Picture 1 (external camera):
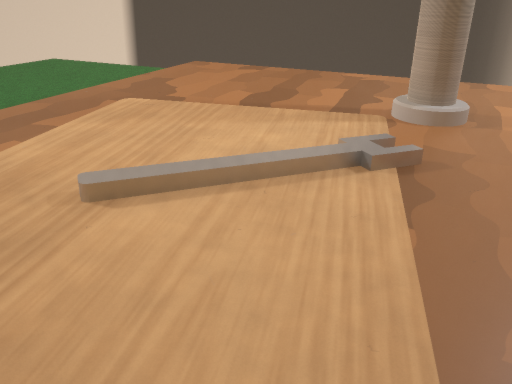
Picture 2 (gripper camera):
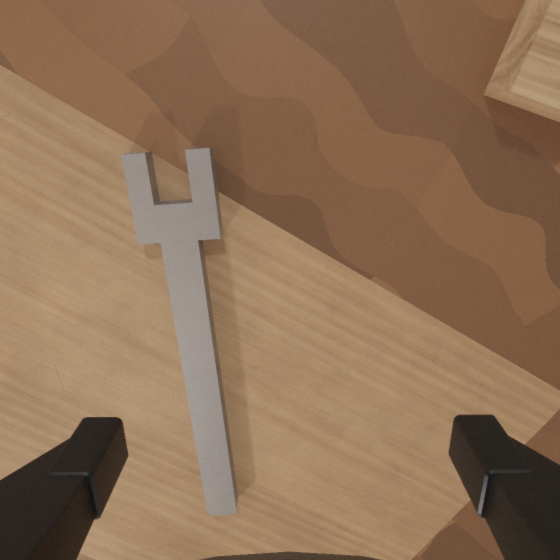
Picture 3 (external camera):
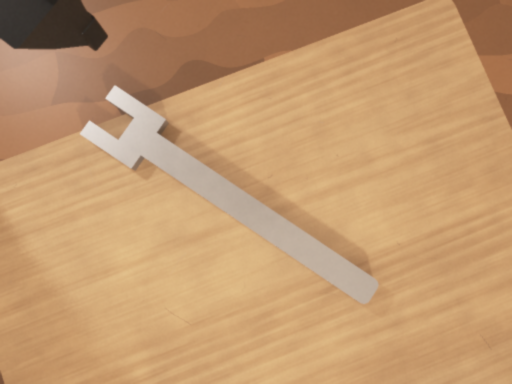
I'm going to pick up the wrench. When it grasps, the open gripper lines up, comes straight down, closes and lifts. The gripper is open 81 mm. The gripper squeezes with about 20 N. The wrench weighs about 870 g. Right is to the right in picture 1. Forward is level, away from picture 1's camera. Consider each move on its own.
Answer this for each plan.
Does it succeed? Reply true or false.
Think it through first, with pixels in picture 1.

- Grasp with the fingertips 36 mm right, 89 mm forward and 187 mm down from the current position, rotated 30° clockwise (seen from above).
Open fingertips: (413, 163) and (403, 137)
Their height above the table: 5 mm
Way in: clear.
The fingers overlap it by 9 mm from their tips.
They meet a corner or a slope.
That's too steep for friction to hold.
Answer: false

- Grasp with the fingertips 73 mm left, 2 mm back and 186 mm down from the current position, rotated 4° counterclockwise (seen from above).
Open fingertips: (278, 164) and (329, 201)
Their height above the table: 6 mm
Way in: a finger hits the wrench at (284, 154).
Answer: false

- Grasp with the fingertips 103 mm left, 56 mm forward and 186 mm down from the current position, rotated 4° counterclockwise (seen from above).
Open fingertips: (245, 142) and (282, 170)
Their height above the table: 7 mm
Way in: clear.
The fingers overlap it by 7 mm from their tips.
Width at the pads: 23 mm
Once gripped, the pads press on it head-on.
Weight: about 870 g
Center of mass: (277, 163), 3 mm horizontally from the middle of where it's gripped
The pads can hold that.
Answer: true

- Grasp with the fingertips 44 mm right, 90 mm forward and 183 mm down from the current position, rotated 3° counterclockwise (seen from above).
Open fingertips: (389, 133) and (447, 157)
Their height above the table: 9 mm
Way in: clear.
Between the pads: nothing. They close 9 mm to the side of it.
Answer: false

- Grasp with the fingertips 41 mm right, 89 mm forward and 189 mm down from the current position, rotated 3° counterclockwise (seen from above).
Open fingertips: (386, 139) and (444, 165)
Their height above the table: 3 mm
Way in: clear.
Between the pads: nothing. They close 6 mm to the side of it.
Answer: false
